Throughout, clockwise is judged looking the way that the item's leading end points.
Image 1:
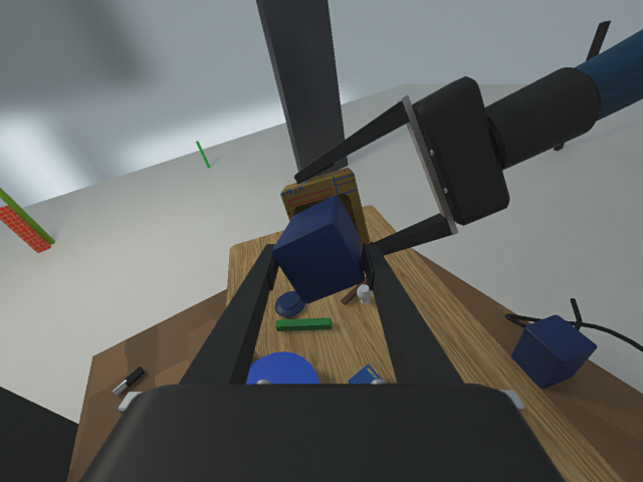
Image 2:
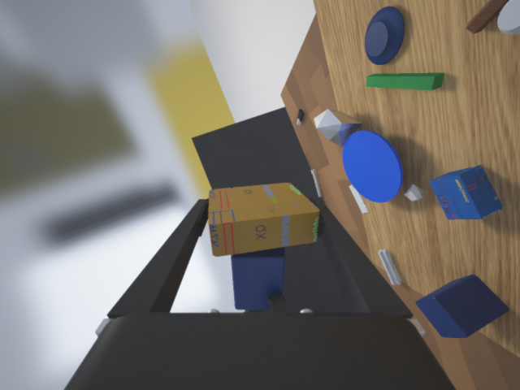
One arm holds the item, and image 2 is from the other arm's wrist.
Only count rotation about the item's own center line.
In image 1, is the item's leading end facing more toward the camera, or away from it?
away

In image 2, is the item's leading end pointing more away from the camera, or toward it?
toward

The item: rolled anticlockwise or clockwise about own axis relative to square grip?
anticlockwise
